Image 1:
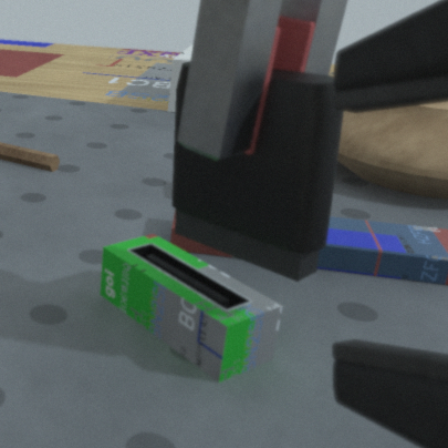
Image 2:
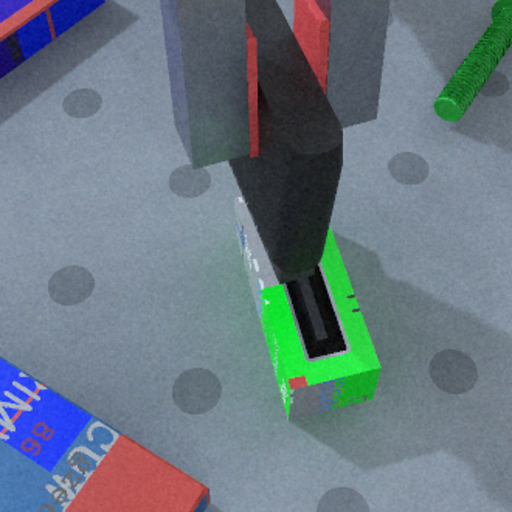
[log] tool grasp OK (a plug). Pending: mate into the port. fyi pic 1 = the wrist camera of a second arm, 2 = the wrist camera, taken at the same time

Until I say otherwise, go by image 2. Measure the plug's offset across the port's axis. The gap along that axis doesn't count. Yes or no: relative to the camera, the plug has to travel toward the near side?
Yes
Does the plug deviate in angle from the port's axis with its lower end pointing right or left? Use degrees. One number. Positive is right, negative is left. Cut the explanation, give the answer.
-3
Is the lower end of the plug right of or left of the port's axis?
left
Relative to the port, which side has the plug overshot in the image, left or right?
Left
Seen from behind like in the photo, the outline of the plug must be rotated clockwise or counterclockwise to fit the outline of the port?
clockwise
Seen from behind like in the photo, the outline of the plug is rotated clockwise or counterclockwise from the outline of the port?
counterclockwise
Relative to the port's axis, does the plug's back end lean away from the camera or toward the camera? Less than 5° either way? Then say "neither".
neither
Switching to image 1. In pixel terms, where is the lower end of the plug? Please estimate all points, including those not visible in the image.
[240, 251]
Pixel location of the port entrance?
[185, 273]
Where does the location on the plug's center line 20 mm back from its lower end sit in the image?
[246, 172]
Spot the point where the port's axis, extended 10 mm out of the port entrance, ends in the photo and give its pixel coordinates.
[189, 238]
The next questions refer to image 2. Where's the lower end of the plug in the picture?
[265, 207]
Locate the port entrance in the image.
[303, 277]
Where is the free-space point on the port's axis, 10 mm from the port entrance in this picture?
[305, 251]
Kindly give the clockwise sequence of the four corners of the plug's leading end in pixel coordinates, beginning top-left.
[221, 146], [253, 138], [313, 274], [279, 285]
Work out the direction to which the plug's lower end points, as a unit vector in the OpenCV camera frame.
[-0.08, 0.59, 0.80]
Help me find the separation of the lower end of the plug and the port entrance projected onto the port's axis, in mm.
10.2 mm
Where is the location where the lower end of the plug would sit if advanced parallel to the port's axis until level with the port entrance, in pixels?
[265, 235]
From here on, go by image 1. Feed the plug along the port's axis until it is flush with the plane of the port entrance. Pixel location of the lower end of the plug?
[234, 289]
